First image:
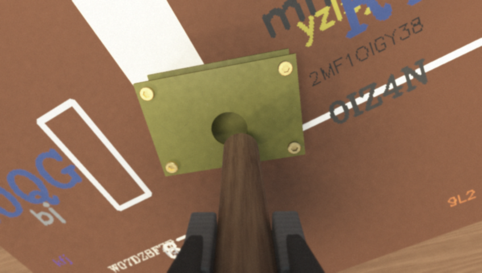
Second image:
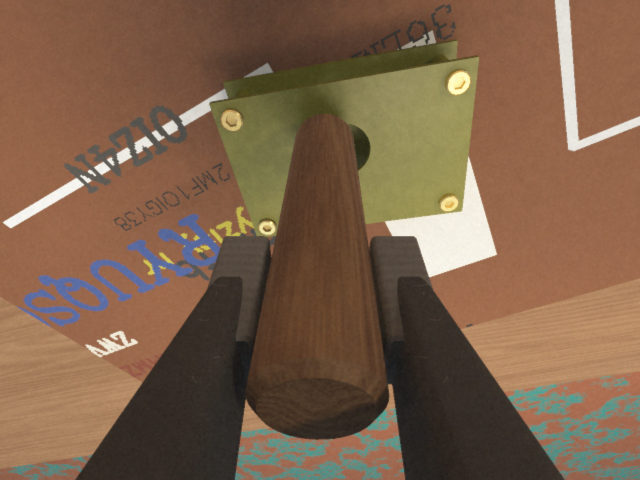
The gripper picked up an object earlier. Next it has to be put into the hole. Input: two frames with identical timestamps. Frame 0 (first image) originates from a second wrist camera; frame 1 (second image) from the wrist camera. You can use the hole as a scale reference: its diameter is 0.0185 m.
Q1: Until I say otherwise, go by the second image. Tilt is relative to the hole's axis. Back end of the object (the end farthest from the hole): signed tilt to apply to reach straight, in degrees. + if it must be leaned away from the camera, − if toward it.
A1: 3°
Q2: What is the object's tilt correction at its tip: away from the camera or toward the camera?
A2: The tip needs 3° toward the camera.
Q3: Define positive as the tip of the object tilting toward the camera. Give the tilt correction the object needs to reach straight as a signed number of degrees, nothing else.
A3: 3
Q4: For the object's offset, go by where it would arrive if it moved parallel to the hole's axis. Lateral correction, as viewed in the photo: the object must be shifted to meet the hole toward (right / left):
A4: Right
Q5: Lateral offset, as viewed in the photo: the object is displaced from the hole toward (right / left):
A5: Left
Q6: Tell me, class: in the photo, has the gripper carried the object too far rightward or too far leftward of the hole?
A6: It has carried it too far leftward.
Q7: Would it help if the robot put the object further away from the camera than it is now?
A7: Yes
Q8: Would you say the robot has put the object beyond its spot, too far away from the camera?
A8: No
